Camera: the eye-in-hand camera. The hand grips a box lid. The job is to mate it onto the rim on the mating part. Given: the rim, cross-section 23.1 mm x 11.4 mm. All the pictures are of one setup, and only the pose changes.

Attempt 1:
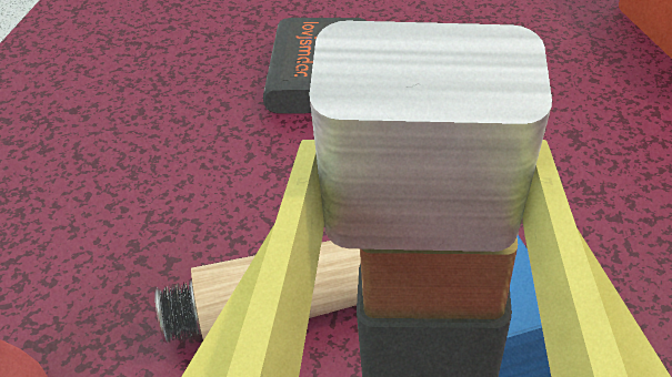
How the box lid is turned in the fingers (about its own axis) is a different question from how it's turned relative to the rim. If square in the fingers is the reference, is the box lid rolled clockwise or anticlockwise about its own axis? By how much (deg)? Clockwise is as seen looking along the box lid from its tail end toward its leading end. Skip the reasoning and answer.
0 degrees
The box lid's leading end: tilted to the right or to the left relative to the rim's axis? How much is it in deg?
left, 1 degree
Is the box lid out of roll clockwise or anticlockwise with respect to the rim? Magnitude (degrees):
0 degrees
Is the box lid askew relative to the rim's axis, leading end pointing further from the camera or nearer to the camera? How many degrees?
further, 3 degrees
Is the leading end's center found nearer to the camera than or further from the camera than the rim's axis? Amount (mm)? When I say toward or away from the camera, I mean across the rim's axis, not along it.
nearer, 0.5 mm
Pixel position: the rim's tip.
(438, 221)
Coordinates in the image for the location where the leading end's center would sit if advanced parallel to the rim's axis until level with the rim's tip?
(420, 222)

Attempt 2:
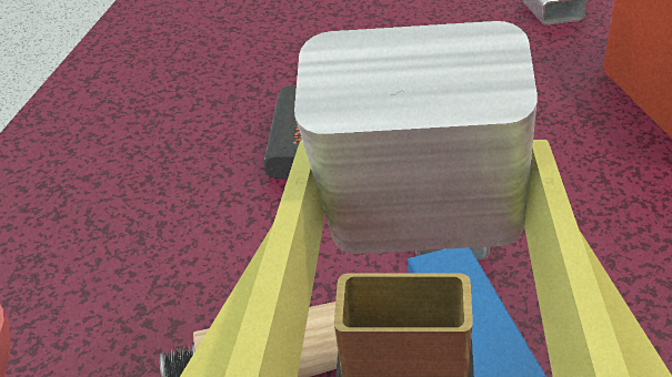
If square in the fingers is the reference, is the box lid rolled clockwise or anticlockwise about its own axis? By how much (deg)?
anticlockwise, 2 degrees
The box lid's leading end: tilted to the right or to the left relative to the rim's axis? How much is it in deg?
right, 3 degrees
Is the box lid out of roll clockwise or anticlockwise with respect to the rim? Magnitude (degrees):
anticlockwise, 1 degree
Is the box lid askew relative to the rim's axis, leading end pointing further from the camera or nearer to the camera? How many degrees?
further, 8 degrees
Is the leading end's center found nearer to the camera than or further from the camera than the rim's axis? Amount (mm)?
nearer, 1.0 mm
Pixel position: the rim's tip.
(403, 301)
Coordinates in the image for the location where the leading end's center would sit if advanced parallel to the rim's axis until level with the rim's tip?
(425, 306)

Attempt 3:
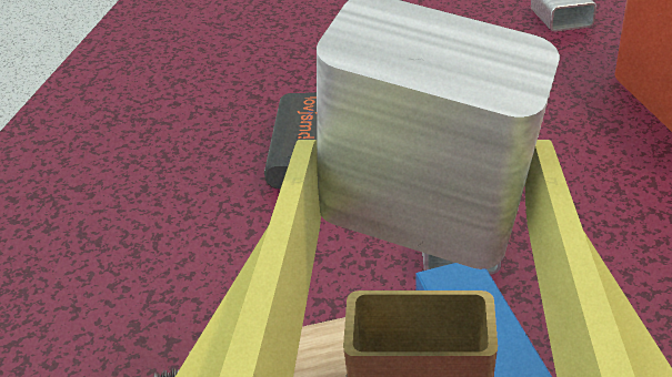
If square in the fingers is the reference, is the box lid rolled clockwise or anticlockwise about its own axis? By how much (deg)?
clockwise, 18 degrees
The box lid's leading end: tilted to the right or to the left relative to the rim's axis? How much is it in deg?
left, 5 degrees
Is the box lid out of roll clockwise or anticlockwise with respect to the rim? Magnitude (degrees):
clockwise, 18 degrees
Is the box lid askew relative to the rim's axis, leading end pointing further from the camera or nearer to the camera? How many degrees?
0 degrees
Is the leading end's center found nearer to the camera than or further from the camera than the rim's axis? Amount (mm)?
further, 7.3 mm
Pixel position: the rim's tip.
(420, 322)
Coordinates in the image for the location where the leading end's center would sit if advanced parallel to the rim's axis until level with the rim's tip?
(418, 282)

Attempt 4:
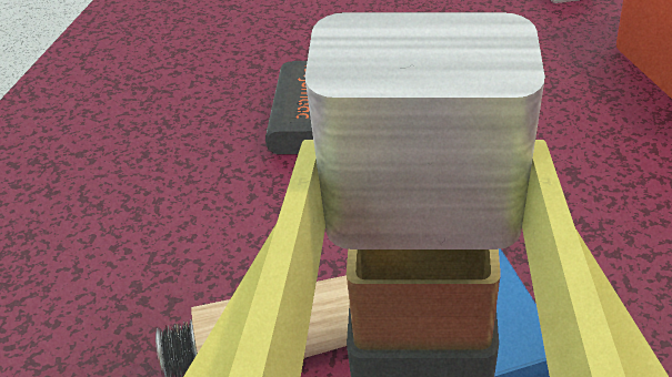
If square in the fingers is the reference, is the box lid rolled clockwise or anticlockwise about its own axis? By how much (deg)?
0 degrees
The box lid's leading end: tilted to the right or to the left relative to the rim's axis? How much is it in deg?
0 degrees
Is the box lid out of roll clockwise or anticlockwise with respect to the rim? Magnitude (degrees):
0 degrees
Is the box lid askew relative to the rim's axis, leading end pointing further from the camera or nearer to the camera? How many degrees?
0 degrees
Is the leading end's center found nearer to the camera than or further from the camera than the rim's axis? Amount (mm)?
0.0 mm
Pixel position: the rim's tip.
(423, 252)
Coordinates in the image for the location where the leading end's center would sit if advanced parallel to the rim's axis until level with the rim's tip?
(423, 252)

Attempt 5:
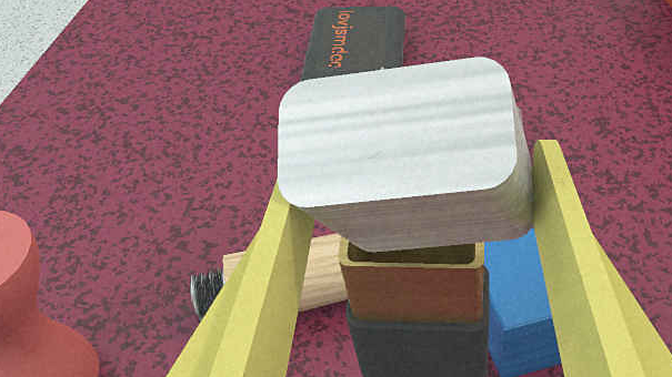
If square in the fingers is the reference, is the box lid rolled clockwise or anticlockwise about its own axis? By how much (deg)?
anticlockwise, 3 degrees
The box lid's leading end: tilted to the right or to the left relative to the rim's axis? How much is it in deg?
right, 11 degrees
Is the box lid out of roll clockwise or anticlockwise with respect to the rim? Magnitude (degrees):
anticlockwise, 3 degrees
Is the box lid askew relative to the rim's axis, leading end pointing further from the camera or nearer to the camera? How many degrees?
further, 19 degrees
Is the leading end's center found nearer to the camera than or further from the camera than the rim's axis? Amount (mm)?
nearer, 1.7 mm
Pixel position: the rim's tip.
(412, 235)
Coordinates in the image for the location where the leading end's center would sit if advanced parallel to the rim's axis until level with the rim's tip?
(442, 242)

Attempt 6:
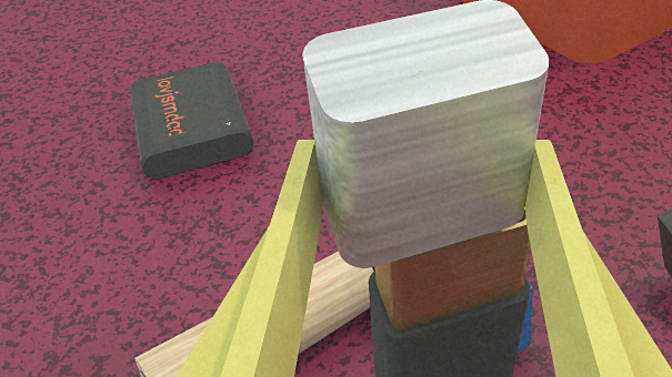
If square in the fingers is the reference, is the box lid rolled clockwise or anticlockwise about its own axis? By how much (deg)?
anticlockwise, 19 degrees
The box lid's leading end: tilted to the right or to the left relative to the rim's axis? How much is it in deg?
0 degrees
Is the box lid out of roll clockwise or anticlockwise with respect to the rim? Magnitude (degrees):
0 degrees
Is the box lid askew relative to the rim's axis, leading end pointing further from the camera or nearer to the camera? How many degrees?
0 degrees
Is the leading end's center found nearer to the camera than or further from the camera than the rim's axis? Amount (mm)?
nearer, 2.4 mm
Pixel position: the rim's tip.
(454, 211)
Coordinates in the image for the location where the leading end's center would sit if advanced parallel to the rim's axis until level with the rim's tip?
(423, 223)
